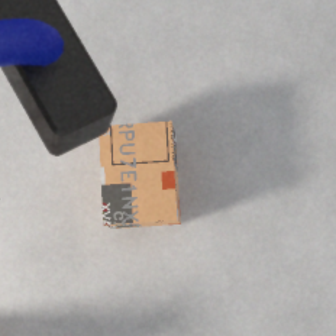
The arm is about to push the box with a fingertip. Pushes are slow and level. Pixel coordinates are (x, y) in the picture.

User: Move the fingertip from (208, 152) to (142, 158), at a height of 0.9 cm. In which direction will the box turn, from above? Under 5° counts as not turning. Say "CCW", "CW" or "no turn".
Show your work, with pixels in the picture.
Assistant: In the picture, it goes mostly left.
The center of mass is at (141, 176).
The push's line passes above the center of mass.
Pushing left, above the center of mass, turns it counterclockwise.
Answer: CCW
